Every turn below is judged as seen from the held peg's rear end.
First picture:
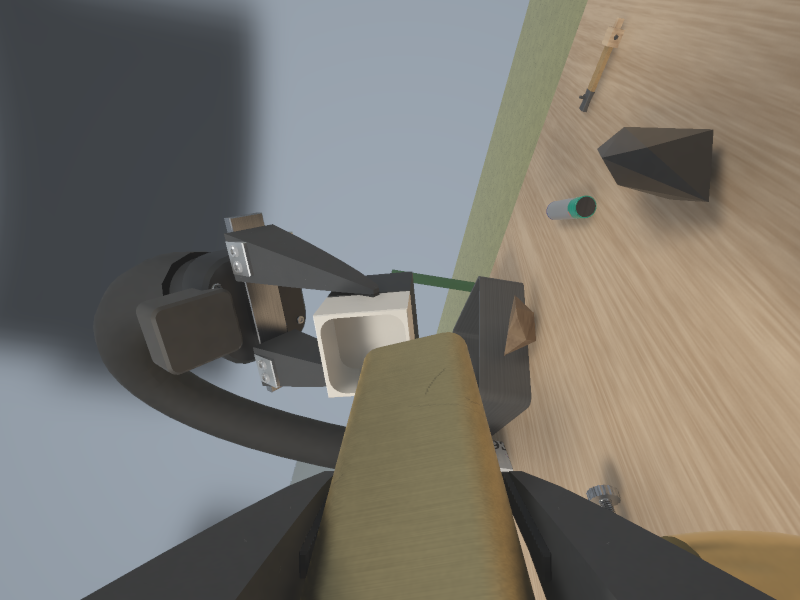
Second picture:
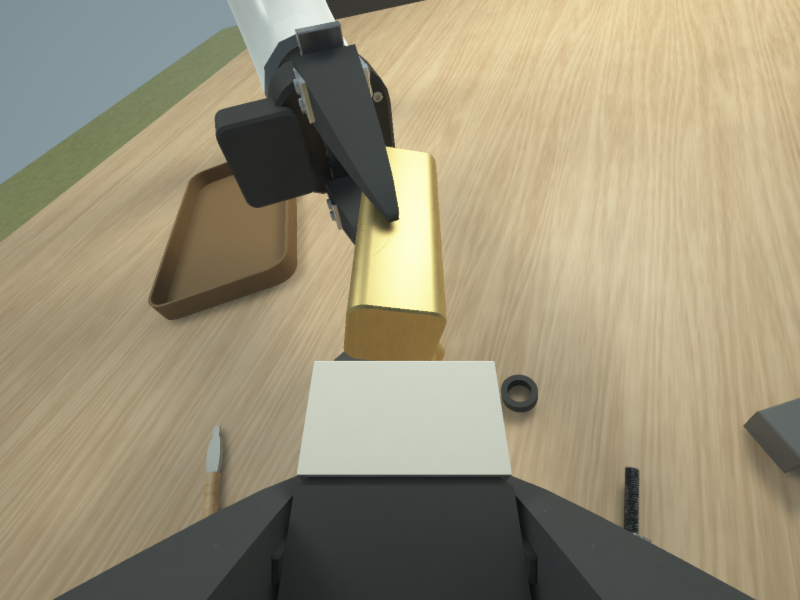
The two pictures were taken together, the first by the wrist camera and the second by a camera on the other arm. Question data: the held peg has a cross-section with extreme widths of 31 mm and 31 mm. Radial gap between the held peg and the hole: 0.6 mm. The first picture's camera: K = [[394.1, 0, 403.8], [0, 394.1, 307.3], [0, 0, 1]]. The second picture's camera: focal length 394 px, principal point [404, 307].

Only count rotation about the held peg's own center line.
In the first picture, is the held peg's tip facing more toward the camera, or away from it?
Away
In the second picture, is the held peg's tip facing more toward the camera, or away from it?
Toward
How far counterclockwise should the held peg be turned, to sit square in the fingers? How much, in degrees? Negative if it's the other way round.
-13
